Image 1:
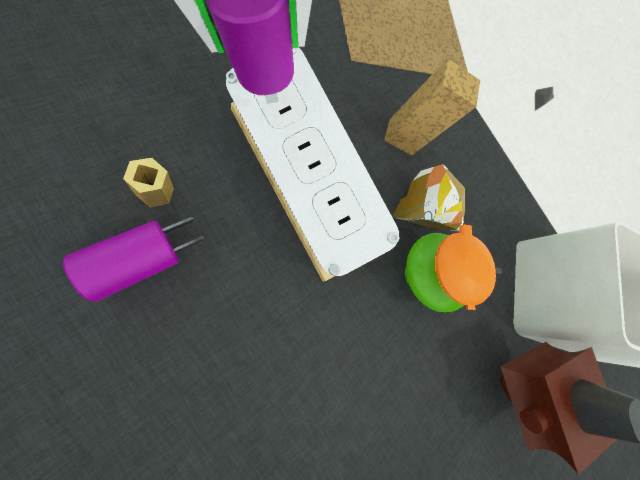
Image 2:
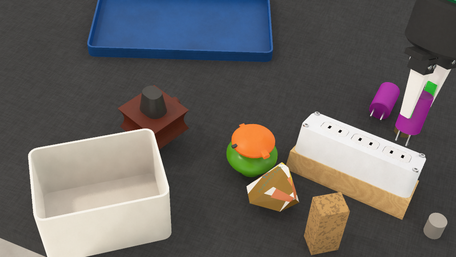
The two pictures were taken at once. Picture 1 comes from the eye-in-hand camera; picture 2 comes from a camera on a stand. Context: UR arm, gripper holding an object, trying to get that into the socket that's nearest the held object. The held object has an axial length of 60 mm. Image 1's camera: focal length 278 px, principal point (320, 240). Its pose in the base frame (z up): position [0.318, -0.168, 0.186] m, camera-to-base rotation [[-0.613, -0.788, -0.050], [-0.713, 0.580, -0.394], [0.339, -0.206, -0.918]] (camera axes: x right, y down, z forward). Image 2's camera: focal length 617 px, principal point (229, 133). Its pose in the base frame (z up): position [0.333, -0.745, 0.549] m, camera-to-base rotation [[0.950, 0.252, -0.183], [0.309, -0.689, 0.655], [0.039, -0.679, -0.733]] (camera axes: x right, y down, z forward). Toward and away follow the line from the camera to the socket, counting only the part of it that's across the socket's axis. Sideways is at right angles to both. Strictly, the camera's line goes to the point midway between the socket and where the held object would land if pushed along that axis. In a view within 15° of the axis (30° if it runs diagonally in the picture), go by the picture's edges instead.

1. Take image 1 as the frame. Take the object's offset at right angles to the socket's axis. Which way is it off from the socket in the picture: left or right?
Left

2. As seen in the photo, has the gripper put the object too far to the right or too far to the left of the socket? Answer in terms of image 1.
It has put it too far to the left.
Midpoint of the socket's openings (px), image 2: (397, 154)
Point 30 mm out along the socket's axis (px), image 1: (273, 66)
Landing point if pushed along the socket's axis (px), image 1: (273, 103)
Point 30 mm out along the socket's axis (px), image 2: (406, 130)
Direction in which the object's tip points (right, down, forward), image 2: [-0.20, 0.86, 0.48]
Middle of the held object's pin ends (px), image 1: (270, 90)

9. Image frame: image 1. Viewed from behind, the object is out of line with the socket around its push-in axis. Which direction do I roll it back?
Counterclockwise

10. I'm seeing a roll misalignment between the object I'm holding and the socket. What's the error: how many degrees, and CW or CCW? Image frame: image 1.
17° CW
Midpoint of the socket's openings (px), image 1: (280, 100)
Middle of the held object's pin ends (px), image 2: (401, 142)
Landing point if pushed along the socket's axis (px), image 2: (397, 152)
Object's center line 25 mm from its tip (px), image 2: (409, 122)

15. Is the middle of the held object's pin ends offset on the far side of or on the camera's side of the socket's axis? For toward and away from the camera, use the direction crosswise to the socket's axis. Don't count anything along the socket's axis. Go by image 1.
Camera's side
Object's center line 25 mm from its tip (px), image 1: (262, 58)

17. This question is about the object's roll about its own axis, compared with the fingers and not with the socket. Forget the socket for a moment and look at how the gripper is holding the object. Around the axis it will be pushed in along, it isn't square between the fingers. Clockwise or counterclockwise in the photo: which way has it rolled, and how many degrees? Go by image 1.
counterclockwise, 6 degrees

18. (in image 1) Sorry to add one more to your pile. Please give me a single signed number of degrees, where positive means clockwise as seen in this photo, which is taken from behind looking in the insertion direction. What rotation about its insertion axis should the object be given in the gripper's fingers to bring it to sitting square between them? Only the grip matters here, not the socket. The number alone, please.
6

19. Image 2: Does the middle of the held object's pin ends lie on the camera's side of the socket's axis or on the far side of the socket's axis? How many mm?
Far side, 4.3 mm

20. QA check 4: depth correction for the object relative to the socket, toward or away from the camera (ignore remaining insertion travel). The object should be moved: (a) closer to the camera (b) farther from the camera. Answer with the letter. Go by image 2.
a
